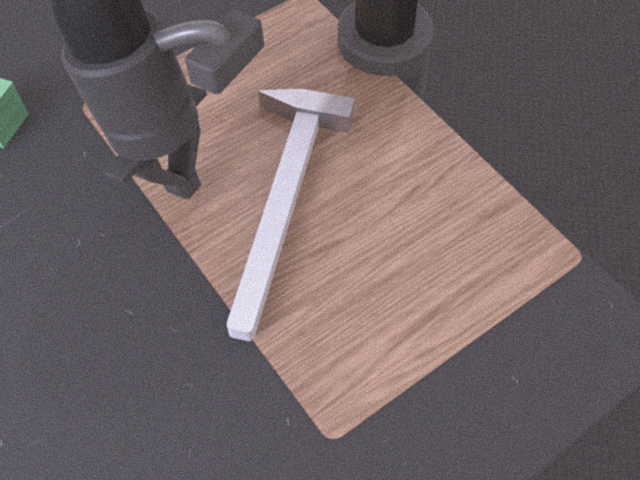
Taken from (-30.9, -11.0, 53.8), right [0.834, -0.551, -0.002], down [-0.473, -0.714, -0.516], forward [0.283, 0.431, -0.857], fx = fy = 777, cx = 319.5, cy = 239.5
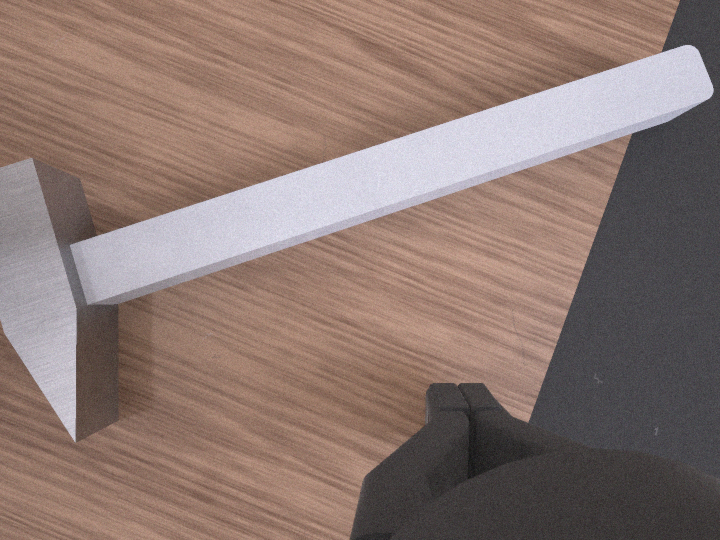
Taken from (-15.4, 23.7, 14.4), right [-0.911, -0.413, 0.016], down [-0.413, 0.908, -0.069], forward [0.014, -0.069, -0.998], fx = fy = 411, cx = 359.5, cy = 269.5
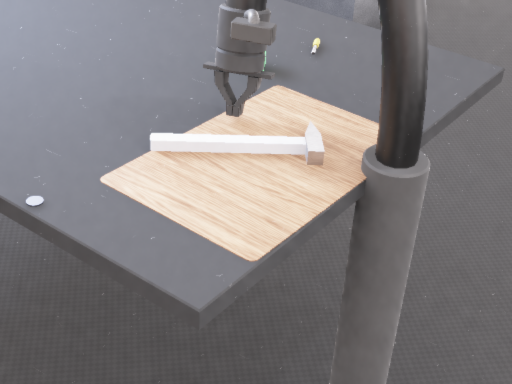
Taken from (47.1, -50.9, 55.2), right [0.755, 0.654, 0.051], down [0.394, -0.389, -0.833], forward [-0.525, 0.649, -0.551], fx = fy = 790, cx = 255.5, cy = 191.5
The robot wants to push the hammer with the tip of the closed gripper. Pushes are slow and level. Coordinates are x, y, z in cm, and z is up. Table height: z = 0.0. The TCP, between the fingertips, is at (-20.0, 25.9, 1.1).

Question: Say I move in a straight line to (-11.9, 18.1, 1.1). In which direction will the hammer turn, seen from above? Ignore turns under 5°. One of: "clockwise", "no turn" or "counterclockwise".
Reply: counterclockwise

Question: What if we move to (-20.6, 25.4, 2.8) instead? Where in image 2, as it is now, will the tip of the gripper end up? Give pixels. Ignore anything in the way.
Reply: (498, 429)

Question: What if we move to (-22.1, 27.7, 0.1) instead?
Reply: (483, 486)
